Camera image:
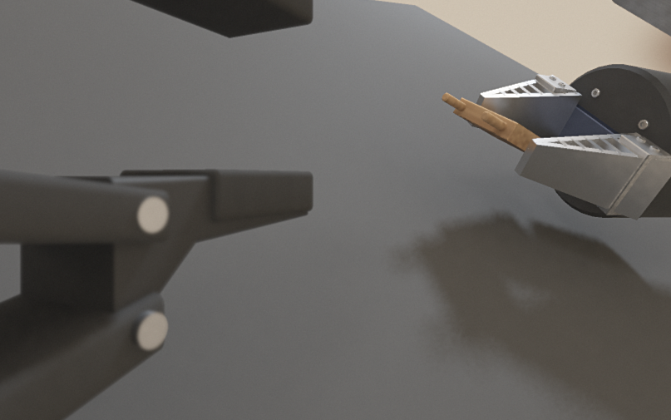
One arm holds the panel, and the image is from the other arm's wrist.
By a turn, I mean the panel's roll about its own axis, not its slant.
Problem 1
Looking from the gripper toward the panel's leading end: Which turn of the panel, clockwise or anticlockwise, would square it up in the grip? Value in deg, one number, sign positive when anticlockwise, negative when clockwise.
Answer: +13
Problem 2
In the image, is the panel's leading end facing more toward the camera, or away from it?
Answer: Toward
